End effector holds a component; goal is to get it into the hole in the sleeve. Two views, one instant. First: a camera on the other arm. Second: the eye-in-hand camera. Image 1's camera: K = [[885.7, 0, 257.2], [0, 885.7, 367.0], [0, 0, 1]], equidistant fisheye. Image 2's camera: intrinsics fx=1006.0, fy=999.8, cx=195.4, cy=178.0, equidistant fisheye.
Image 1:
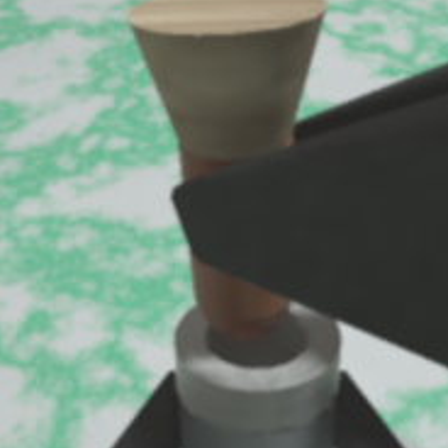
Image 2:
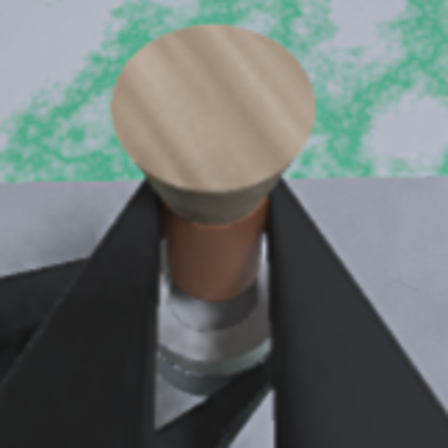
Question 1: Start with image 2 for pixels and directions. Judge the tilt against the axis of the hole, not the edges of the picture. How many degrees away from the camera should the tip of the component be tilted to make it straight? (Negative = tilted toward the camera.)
3°
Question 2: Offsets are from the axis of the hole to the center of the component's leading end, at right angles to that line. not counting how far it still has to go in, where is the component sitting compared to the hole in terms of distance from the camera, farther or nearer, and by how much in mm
farther, 2 mm
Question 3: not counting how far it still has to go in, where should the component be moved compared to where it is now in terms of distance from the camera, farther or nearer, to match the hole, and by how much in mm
nearer, 2 mm
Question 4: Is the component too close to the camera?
No.
